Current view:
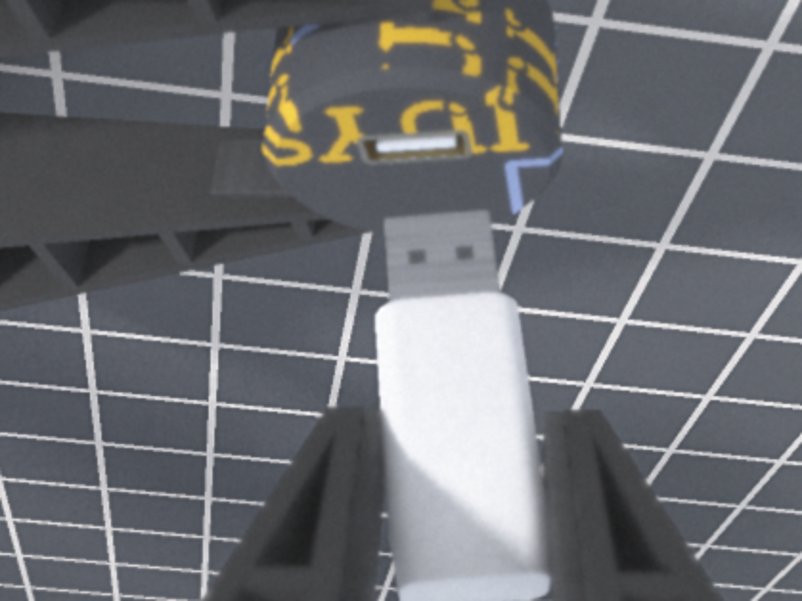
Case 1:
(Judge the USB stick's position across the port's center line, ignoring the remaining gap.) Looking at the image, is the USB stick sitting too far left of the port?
No
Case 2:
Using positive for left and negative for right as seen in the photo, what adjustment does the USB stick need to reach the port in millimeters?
+2.8 mm
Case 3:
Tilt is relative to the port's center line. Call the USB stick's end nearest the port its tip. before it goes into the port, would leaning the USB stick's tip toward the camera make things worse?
no
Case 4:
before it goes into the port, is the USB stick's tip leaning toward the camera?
no
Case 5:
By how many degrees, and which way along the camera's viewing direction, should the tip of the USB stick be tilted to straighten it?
4.5° toward the camera
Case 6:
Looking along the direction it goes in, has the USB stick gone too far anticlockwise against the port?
No
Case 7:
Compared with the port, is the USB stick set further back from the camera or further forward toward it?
Further forward
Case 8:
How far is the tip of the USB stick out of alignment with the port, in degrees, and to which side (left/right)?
5.5 degrees, left
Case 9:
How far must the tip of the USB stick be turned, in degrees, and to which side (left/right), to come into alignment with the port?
5.5 degrees, right
